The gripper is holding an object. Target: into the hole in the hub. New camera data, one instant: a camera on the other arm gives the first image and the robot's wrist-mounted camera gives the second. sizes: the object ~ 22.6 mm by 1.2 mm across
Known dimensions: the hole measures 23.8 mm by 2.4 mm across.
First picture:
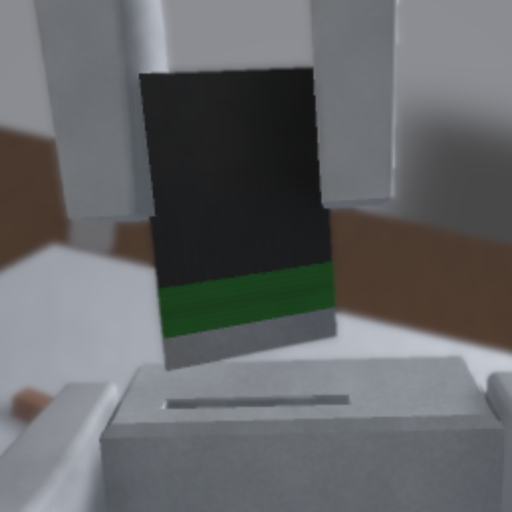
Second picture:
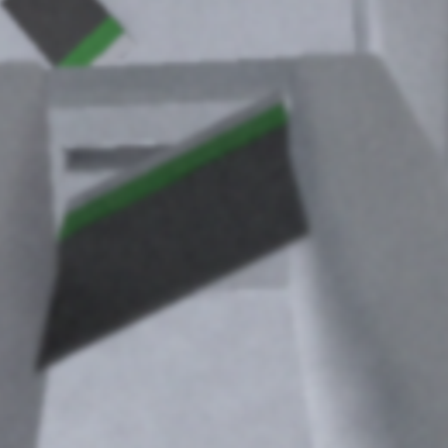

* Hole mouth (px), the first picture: (256, 401)
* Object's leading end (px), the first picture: (254, 352)
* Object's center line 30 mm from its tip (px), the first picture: (235, 105)
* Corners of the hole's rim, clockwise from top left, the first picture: (167, 400), (346, 395), (347, 403), (164, 408)
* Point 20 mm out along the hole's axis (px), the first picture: (249, 253)
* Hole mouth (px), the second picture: (184, 155)
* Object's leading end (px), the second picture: (175, 150)
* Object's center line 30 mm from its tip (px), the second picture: (171, 277)
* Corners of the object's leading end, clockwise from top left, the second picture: (67, 198), (279, 89), (285, 100), (73, 209)
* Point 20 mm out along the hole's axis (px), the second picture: (174, 214)
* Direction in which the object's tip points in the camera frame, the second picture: [0.01, -0.11, 0.99]
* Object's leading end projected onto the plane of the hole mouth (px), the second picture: (179, 130)
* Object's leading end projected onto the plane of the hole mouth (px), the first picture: (257, 410)
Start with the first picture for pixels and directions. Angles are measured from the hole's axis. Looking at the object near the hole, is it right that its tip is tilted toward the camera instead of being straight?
Yes
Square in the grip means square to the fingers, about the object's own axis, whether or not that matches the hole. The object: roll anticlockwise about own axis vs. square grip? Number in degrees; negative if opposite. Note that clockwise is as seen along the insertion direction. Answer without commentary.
27
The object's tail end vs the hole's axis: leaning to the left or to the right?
Left
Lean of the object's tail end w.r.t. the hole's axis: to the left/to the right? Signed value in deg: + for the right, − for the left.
-2
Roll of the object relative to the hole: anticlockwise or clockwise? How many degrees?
Anticlockwise, 25°
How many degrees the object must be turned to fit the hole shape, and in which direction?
25° clockwise
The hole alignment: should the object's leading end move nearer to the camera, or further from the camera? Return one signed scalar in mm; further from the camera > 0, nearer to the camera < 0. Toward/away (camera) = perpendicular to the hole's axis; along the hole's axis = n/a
3
